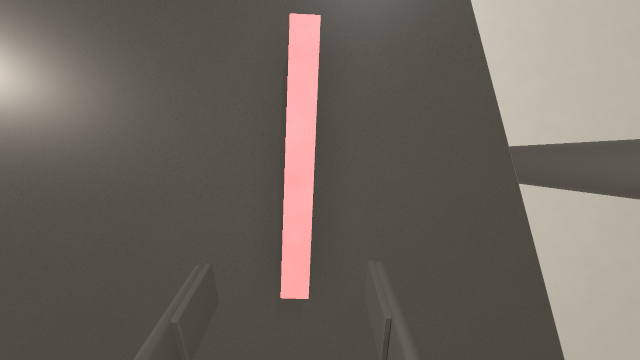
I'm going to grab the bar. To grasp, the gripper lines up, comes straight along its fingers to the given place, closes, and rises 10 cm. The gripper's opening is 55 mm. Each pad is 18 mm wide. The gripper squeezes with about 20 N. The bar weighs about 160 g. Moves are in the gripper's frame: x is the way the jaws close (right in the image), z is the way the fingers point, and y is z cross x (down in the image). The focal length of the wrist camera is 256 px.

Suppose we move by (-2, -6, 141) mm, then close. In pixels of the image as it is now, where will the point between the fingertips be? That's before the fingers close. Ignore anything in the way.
(302, 160)

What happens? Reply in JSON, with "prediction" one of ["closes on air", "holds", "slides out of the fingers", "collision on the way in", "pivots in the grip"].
{"prediction": "holds"}

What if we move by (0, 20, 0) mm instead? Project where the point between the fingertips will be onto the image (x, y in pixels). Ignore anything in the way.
(293, 323)

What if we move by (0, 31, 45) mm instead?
(300, 268)

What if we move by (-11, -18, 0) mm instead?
(257, 239)

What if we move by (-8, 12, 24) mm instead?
(281, 266)

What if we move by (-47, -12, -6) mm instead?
(143, 266)
